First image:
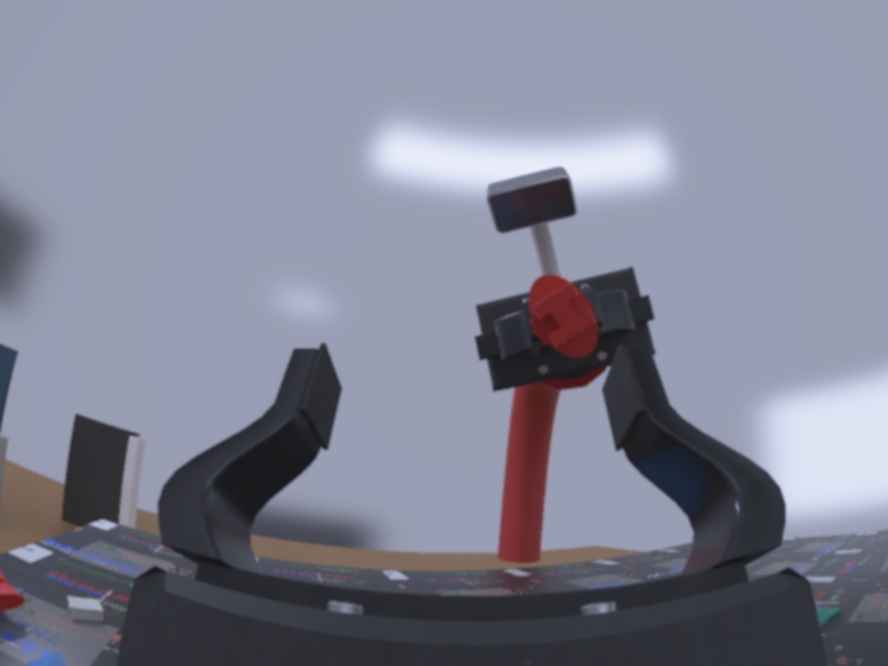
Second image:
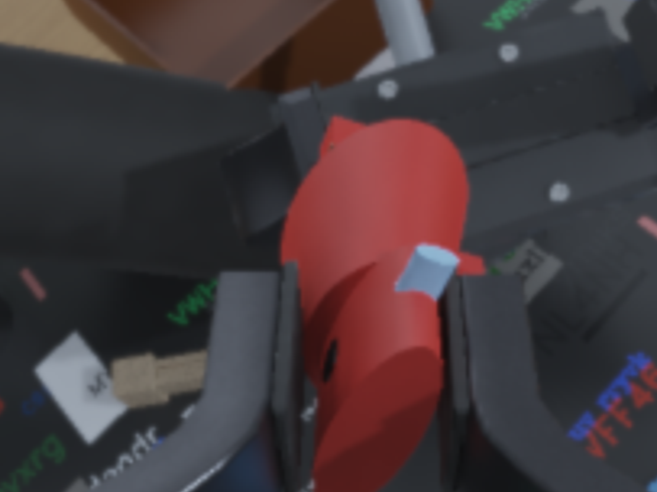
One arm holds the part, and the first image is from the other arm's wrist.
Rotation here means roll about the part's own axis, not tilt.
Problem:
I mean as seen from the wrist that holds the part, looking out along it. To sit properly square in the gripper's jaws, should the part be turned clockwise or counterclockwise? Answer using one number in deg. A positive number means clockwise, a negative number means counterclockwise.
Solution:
-20
